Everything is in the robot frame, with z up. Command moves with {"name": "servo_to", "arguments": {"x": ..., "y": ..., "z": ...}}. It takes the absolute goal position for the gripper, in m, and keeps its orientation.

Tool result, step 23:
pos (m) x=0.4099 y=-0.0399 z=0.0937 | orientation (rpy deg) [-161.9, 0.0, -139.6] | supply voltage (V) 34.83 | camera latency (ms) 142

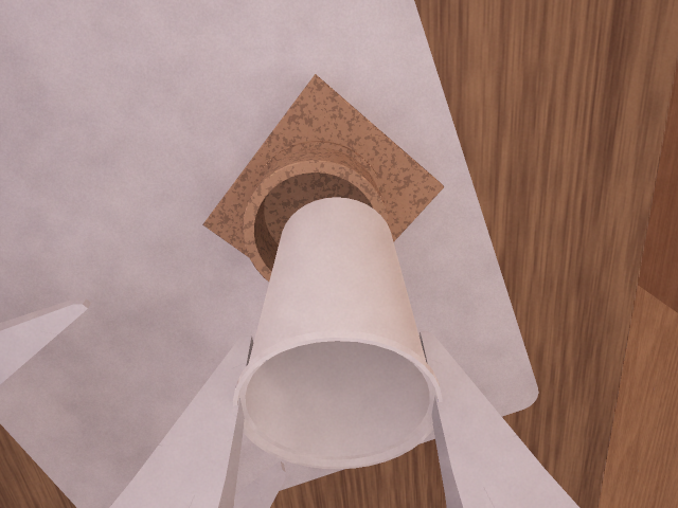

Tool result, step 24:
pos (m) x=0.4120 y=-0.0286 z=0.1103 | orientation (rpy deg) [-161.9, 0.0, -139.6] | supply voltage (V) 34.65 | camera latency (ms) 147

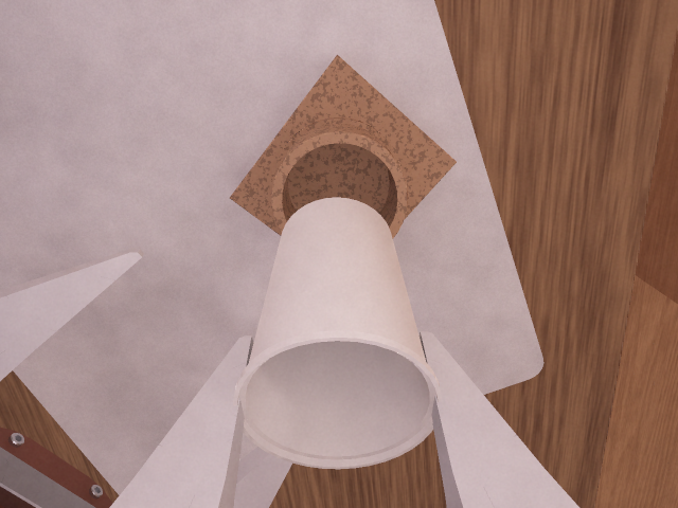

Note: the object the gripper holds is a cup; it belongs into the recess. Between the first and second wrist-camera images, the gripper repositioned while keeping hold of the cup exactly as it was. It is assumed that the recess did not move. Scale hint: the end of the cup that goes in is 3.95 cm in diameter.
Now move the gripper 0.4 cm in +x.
{"name": "servo_to", "arguments": {"x": 0.4160, "y": -0.0286, "z": 0.1103}}
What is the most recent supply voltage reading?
34.65 V
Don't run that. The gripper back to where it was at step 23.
{"name": "servo_to", "arguments": {"x": 0.4099, "y": -0.0399, "z": 0.0937}}
